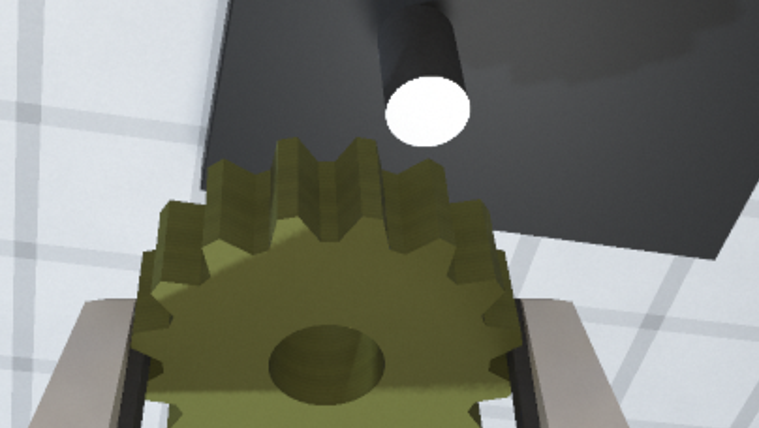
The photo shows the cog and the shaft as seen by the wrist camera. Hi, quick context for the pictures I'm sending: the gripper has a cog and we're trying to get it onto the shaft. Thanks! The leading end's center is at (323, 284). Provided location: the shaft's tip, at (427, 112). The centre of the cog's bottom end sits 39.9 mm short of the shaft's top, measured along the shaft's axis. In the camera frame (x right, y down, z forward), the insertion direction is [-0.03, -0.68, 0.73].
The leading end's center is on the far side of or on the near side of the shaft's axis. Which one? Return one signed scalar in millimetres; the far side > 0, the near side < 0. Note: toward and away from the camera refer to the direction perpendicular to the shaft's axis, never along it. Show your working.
Leading end at (323, 284), shaft at (427, 112)
Gap along the axis ≈ 39.9 mm
Pushed straight on, it lands at (315, 91)
Its miss has a component of 33.4 px to the near side
Scale that way ≈ 5.96 px/mm
Offset = 33.4 / 5.96 = 5.6 mm
Final answer: -5.6
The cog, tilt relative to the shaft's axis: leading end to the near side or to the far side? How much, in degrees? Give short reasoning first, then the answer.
If it were straight, the cog would be seen about 42° from end-on
It's seen about 42° from end-on
Its tail end leans 42 - 42 = 0°
Final answer: 0 degrees
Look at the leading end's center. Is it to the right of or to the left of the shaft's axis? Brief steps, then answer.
Leading end at (323, 284), shaft at (427, 112)
Gap along the axis ≈ 39.9 mm
Pushed straight on, it lands at (315, 91)
Its miss has a component of 109.9 px left
Scale that way ≈ 7.13 px/mm
Offset = 109.9 / 7.13 = 15.4 mm
Final answer: Left
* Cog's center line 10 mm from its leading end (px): (326, 345)
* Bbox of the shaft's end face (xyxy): [386, 76, 469, 146]
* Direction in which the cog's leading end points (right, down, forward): [-0.03, -0.68, 0.73]
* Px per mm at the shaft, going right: 7.1
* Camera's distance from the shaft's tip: 17.7 cm
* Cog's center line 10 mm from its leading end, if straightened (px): (326, 345)
